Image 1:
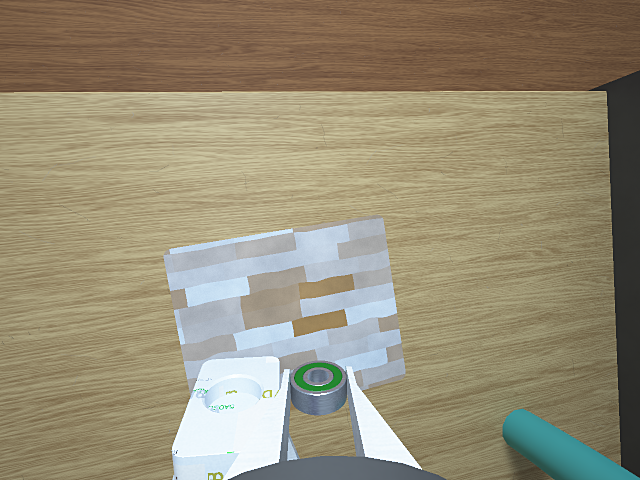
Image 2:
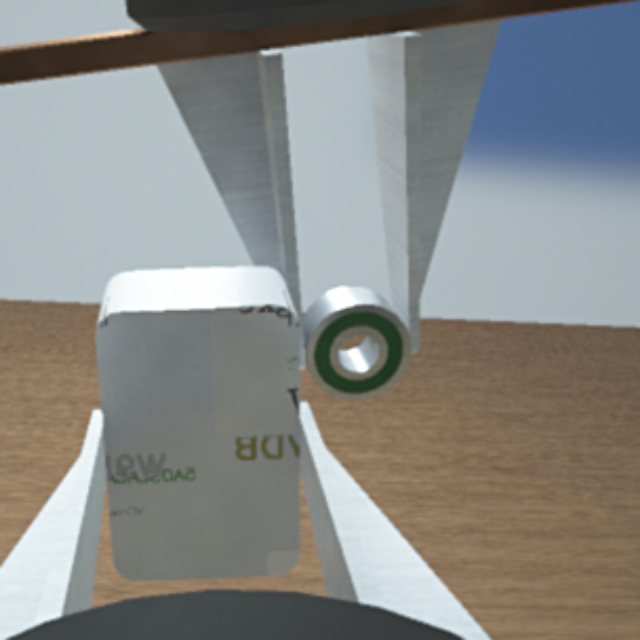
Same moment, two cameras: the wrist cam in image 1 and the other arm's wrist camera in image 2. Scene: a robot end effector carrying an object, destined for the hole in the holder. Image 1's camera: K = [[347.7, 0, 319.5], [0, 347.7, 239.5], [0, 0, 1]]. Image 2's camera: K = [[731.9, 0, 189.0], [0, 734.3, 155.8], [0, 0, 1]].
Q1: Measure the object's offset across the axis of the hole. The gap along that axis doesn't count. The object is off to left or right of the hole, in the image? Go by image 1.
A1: Right
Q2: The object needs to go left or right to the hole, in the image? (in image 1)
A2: Left
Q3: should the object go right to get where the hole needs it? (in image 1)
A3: no
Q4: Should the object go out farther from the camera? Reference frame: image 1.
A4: Yes
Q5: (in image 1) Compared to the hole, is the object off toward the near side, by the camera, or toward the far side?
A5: Toward the near side, 9.5 mm.
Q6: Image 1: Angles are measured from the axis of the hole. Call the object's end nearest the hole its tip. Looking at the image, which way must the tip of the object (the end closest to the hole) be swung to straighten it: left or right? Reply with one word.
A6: left
